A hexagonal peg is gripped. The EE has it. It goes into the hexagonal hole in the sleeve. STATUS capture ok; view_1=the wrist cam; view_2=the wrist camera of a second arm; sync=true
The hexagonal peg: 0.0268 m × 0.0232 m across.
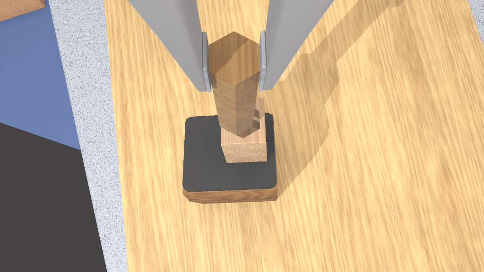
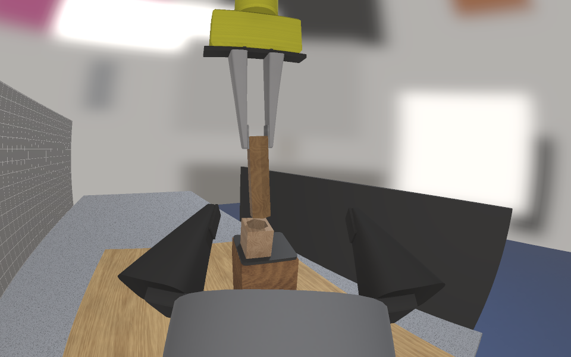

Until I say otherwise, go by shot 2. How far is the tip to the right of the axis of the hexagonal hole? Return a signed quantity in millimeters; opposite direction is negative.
3.4
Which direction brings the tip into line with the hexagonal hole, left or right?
left
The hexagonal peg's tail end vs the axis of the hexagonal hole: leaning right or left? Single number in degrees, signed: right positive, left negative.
-8
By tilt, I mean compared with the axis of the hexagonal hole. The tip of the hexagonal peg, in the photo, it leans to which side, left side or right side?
right
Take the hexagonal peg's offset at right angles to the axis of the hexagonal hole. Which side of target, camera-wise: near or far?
Far.
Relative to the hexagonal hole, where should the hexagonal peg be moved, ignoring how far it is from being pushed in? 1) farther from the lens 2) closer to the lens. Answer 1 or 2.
2
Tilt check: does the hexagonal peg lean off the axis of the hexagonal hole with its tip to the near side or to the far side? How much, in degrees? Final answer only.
9° to the near side
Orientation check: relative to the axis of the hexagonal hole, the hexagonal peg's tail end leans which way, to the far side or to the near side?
far side
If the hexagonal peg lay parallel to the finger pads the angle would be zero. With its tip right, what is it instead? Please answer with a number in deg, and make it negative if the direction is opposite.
0
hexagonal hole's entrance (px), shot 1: [242, 120]
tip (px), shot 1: [235, 117]
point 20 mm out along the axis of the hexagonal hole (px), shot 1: [240, 107]
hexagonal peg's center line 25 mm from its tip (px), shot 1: [235, 106]
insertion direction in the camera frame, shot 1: [0.08, 0.41, 0.91]
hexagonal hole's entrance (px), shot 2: [257, 224]
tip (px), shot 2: [260, 215]
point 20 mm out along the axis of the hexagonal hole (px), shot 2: [258, 210]
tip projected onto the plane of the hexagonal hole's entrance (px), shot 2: [259, 223]
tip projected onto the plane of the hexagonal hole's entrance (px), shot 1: [237, 123]
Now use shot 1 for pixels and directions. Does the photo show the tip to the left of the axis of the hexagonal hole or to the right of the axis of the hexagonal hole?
left
